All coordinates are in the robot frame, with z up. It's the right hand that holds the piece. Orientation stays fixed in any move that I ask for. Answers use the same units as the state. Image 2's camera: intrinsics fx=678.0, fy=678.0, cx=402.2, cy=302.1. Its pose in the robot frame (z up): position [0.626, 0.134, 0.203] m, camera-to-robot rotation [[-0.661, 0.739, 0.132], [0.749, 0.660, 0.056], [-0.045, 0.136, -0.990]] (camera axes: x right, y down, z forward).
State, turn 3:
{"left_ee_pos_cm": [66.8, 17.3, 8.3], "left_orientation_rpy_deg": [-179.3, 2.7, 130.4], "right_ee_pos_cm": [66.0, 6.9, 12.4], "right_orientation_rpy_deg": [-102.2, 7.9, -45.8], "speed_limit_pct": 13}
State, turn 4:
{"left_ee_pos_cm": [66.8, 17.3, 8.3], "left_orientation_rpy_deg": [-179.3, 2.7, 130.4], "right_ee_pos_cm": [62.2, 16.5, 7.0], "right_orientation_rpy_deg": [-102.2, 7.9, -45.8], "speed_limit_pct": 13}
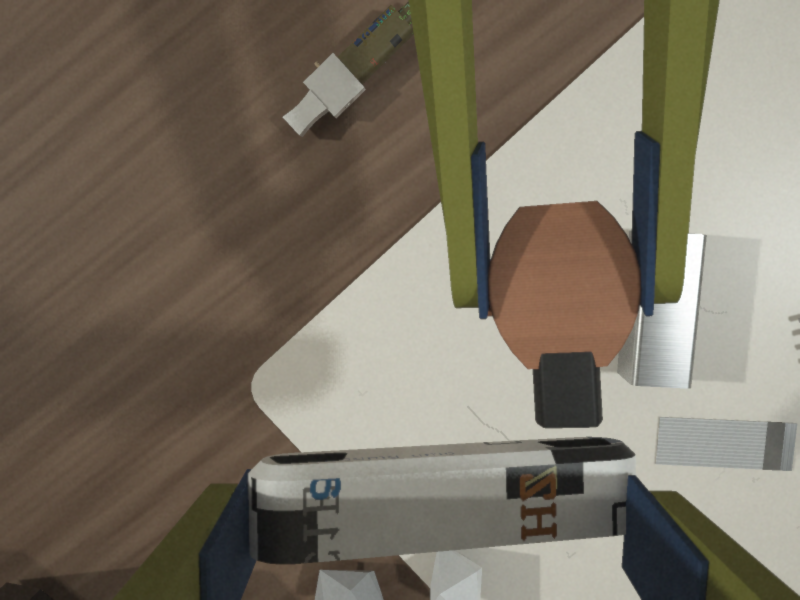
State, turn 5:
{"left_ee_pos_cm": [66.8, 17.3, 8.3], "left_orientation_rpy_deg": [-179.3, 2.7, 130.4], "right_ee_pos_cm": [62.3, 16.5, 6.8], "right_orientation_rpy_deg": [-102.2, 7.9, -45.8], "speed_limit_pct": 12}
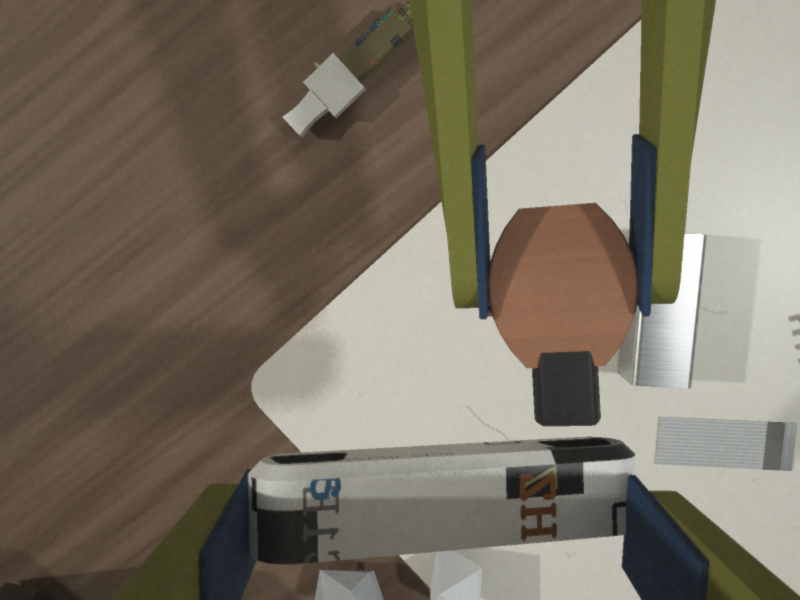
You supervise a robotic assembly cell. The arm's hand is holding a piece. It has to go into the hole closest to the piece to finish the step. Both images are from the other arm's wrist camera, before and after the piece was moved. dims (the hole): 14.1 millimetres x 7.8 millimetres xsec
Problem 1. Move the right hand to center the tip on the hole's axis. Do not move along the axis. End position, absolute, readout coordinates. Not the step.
[62.2, 16.6, 6.9]
